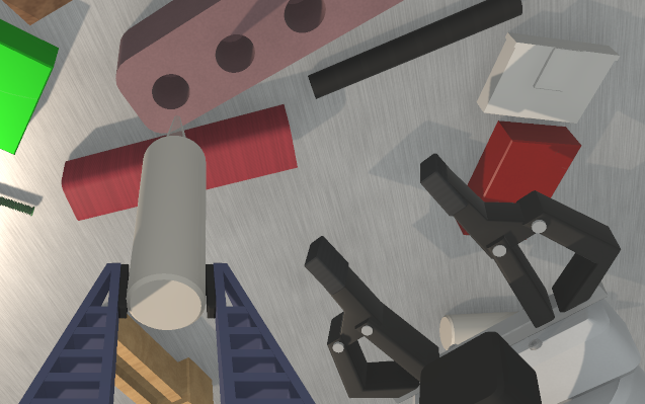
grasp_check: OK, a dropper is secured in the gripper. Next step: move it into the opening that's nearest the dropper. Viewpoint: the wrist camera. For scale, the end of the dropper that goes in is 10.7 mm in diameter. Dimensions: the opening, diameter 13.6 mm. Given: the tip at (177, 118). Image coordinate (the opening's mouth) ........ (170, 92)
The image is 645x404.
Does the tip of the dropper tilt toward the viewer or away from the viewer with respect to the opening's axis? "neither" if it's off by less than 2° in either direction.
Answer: neither

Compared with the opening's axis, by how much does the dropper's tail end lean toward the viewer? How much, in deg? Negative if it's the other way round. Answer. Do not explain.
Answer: -1

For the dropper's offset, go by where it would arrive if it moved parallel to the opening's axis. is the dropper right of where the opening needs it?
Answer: yes

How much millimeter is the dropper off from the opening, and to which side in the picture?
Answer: 2.0 mm to the right

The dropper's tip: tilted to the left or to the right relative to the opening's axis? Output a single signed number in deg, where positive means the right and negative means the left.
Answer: 2

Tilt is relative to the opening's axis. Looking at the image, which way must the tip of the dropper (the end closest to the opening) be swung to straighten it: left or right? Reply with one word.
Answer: left

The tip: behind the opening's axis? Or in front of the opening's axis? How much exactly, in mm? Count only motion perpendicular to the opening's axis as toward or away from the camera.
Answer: 0.4 mm in front

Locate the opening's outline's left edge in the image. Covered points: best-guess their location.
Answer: (151, 92)

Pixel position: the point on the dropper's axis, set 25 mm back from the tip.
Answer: (174, 159)

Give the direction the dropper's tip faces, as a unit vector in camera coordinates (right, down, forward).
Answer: [0.04, -0.70, 0.72]

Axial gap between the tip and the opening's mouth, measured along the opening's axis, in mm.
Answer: 19.6 mm

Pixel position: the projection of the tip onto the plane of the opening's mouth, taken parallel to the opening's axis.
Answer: (176, 91)
